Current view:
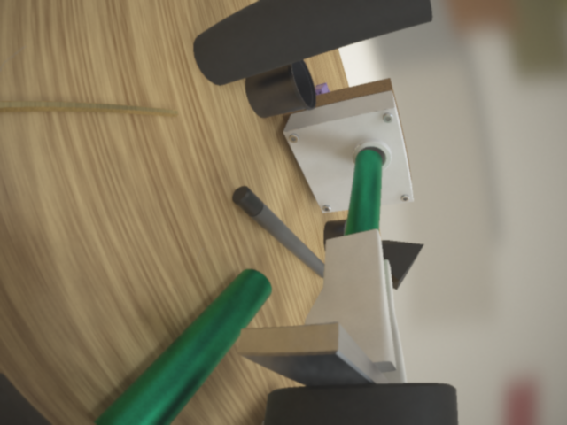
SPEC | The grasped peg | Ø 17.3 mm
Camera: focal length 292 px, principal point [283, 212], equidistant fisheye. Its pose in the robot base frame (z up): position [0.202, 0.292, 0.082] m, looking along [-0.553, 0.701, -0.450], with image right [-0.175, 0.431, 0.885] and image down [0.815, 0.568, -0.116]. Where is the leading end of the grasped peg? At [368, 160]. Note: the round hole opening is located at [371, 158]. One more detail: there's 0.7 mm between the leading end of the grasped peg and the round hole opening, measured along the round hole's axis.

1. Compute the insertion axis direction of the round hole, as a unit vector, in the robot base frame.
[-0.99, 0.13, 0.00]

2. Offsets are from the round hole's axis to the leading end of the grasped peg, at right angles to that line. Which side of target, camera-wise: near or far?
Far.

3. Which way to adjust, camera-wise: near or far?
Near.

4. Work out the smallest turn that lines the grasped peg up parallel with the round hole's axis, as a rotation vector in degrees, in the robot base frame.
[0, -3, -2]

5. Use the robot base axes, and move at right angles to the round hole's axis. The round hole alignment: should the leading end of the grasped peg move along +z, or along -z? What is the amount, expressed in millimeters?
+z, 2.0 mm

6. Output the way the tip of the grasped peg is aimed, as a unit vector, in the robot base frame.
[-0.99, 0.10, 0.05]

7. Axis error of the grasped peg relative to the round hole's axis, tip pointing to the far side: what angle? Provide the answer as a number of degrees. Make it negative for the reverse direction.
-3

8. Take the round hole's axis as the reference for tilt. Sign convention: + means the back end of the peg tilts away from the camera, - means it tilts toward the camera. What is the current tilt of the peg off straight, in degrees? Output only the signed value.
+3

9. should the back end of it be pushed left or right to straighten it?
right

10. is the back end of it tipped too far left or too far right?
left
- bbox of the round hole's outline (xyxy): [358, 146, 385, 169]
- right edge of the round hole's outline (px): [385, 158]
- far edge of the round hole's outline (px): [371, 169]
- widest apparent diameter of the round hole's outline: 28 px
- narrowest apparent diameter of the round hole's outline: 22 px
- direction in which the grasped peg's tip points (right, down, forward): [0.26, -0.76, 0.60]
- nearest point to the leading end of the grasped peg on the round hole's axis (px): [371, 159]
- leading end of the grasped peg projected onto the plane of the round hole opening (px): [368, 159]
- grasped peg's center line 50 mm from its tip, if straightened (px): [366, 220]
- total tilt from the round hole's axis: 3 deg
